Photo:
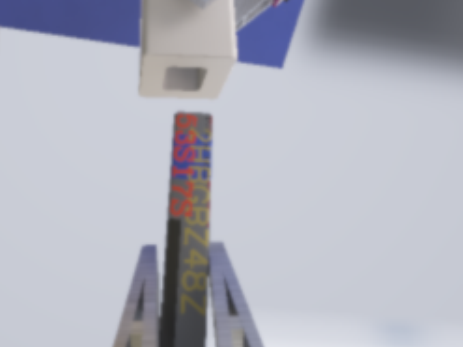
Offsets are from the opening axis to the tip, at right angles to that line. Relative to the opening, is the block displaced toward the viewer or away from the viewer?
Toward the viewer
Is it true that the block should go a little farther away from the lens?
Yes
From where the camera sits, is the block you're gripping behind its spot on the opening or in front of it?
In front
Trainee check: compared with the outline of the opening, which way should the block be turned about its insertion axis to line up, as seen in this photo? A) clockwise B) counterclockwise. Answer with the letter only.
A
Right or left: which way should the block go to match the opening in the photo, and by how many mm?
Left, 2.3 mm
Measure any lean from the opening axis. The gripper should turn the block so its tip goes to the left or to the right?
So the tip goes to the left.
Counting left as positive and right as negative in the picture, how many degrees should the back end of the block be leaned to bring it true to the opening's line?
-4°
